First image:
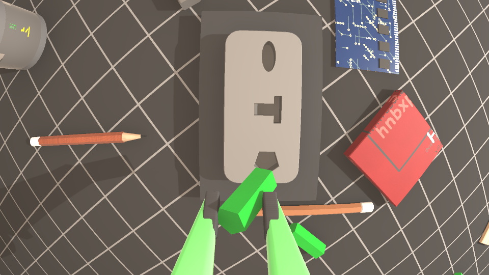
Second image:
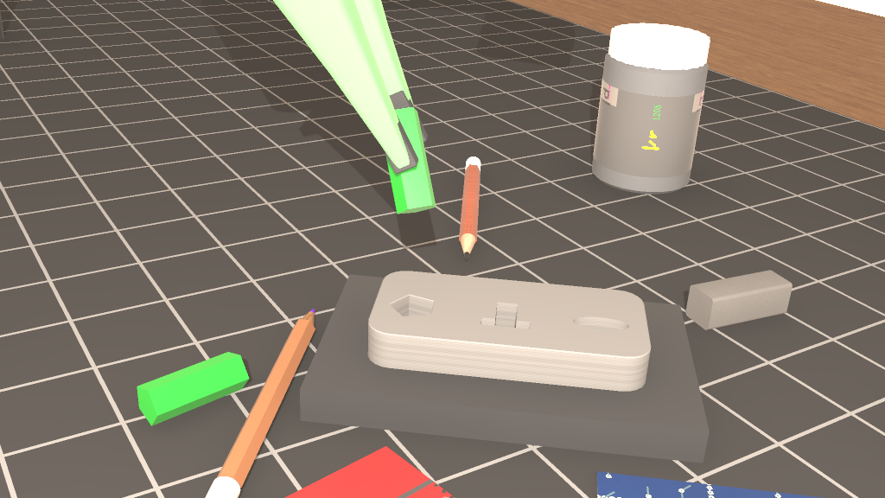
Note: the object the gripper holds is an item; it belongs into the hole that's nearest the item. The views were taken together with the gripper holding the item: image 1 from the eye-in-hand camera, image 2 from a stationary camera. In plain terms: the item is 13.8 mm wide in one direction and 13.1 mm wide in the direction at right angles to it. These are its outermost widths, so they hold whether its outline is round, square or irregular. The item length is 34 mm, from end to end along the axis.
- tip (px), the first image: (264, 179)
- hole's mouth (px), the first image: (266, 162)
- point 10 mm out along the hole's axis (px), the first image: (268, 166)
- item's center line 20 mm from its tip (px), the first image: (245, 202)
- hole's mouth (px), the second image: (413, 305)
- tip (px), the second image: (417, 209)
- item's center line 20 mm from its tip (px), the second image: (406, 152)
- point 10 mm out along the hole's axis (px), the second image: (414, 280)
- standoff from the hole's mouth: 35 mm
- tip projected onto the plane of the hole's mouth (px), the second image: (414, 299)
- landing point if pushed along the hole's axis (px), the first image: (259, 162)
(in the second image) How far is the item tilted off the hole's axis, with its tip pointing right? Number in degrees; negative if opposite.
13
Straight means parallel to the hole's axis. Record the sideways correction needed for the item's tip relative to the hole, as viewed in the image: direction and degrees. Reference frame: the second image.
Left, 13°
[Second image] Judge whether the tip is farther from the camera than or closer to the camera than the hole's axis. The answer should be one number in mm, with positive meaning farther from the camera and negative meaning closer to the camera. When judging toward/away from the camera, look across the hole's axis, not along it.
4
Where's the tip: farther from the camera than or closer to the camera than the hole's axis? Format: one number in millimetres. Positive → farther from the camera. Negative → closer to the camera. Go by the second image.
4
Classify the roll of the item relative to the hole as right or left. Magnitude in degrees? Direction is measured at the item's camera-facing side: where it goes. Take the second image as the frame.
0°
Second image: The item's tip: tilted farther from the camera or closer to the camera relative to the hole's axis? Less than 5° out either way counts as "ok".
closer
